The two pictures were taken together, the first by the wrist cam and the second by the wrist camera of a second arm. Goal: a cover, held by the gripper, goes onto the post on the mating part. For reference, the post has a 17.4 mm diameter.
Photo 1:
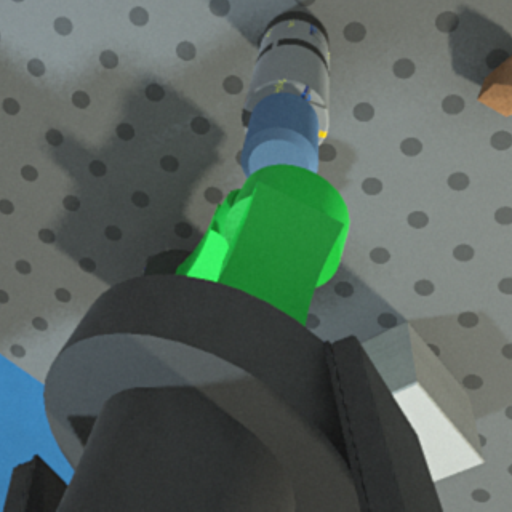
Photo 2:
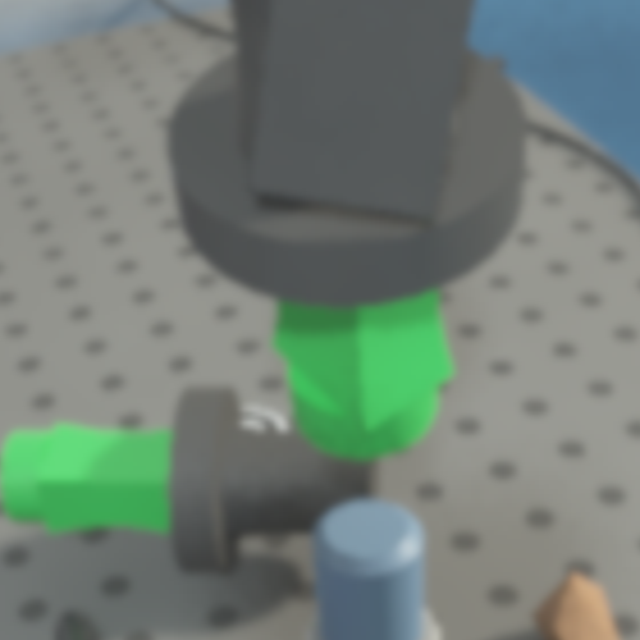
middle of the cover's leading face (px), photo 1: (293, 210)
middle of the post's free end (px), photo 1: (278, 166)
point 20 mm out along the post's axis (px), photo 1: (271, 216)
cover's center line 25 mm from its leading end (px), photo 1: (255, 305)
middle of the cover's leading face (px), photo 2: (364, 403)
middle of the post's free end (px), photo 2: (366, 527)
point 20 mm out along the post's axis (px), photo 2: (362, 425)
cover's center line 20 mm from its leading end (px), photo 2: (358, 309)
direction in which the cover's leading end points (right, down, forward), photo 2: [0.04, 0.59, 0.80]
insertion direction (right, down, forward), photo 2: [0.04, 0.76, 0.65]
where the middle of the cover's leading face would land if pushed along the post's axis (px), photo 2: (369, 508)
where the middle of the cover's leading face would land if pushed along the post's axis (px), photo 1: (297, 159)
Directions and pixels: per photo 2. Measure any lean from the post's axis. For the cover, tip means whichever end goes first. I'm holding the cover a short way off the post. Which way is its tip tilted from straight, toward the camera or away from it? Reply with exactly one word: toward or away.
away
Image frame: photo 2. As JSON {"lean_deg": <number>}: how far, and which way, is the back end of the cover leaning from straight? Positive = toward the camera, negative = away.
{"lean_deg": 13}
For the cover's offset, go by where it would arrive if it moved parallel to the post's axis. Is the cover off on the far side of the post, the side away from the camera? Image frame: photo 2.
Yes
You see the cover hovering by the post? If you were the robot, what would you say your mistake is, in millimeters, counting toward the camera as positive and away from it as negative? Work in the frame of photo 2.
-4.7 mm
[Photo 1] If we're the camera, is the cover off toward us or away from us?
toward us
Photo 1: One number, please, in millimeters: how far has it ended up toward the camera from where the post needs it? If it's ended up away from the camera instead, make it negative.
+2.4 mm
